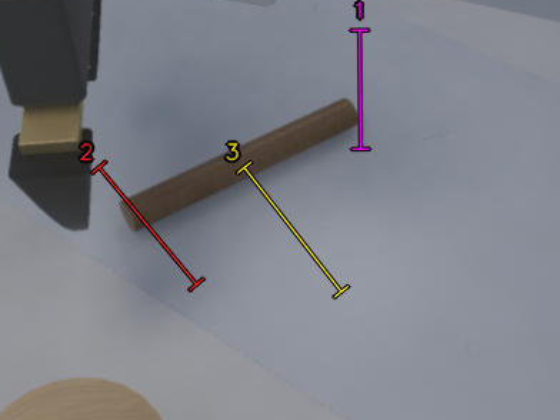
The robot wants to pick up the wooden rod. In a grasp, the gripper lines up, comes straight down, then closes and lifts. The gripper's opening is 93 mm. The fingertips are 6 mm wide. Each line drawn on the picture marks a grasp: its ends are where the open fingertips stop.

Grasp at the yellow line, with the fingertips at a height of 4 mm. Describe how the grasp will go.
A finger hits the wooden rod on the way in.
